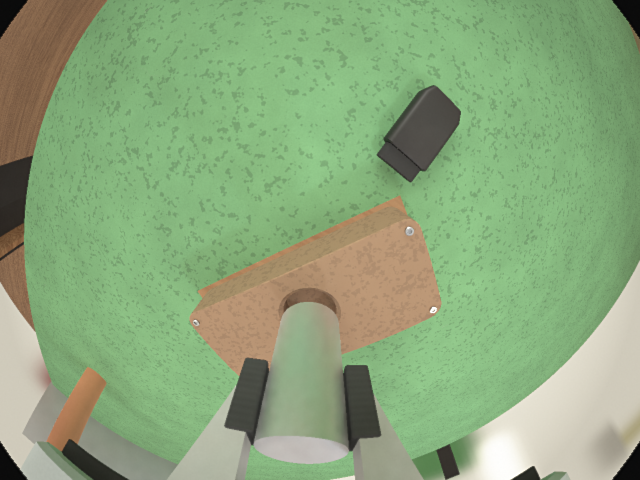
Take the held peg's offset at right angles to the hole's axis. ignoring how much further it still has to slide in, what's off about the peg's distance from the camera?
it's too close

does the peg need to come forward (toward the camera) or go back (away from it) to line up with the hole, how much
back, 4.1 mm
